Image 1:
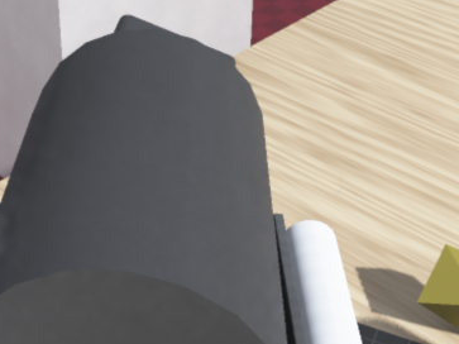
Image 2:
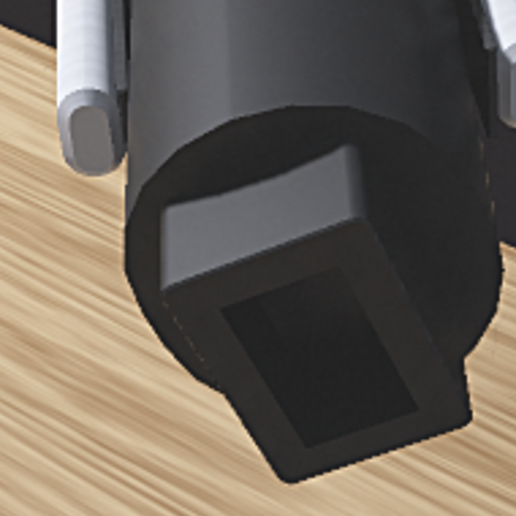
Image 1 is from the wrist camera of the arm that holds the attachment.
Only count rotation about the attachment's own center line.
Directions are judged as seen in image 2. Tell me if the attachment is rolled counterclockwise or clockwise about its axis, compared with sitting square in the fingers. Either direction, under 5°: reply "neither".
counterclockwise
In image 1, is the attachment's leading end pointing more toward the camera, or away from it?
away
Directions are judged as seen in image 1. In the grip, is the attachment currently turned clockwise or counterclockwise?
clockwise
